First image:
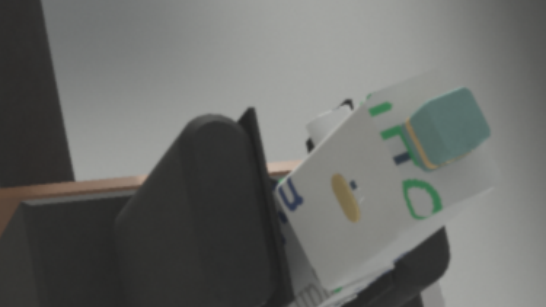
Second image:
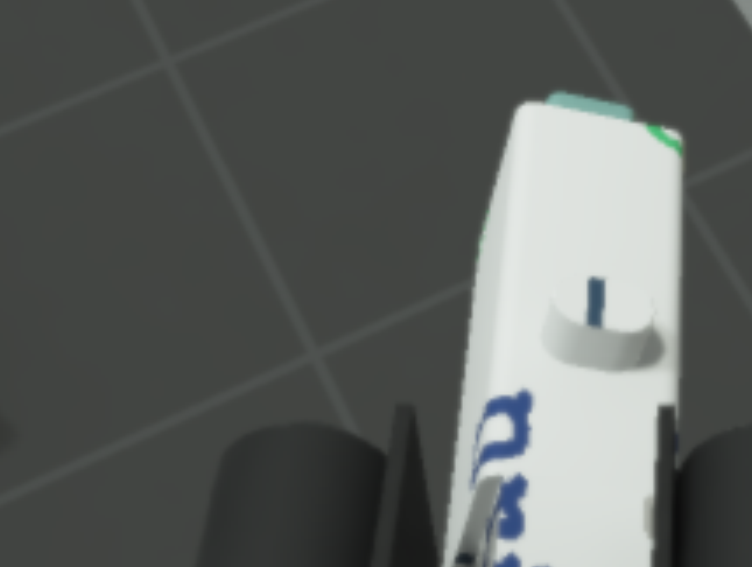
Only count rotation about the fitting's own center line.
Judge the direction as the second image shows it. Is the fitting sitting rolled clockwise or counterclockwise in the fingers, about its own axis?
clockwise
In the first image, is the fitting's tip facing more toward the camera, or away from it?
toward
